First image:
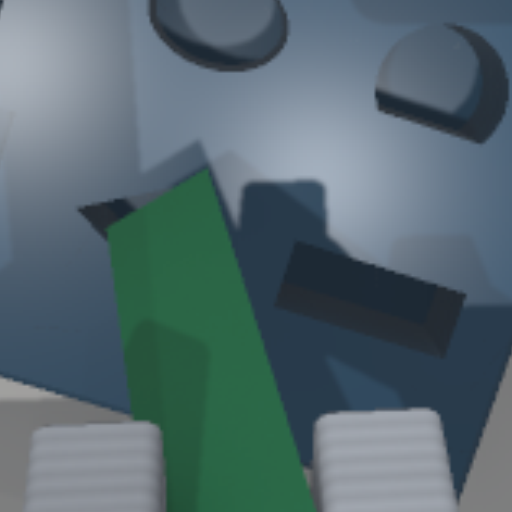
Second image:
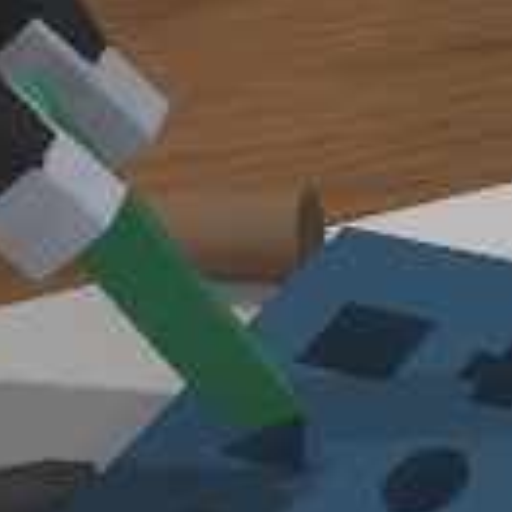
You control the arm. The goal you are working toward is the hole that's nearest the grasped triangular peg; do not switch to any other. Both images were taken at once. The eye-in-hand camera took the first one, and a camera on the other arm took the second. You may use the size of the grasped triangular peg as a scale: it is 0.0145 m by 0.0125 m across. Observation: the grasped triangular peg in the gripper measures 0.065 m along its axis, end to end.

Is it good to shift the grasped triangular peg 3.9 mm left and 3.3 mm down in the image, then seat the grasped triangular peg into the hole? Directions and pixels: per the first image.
Not yet. Swing the grasped triangular peg's tail end 9.1° left and 18.8° up in the image, pivoting on its tip. Twist it 19.6° clockwise, as seen from its tail end. Then make that move, and guide it straight in.
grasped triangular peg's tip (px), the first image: (174, 222)
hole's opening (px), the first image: (149, 231)
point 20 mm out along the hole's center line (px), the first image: (138, 265)
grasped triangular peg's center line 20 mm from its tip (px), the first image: (196, 313)
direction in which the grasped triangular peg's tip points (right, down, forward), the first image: [-0.21, -0.42, 0.88]
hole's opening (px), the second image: (274, 444)
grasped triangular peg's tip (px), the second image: (273, 406)
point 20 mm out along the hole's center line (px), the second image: (247, 349)
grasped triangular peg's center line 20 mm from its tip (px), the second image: (203, 325)
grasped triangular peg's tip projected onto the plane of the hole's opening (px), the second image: (287, 458)
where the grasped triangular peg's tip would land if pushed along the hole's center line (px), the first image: (178, 206)
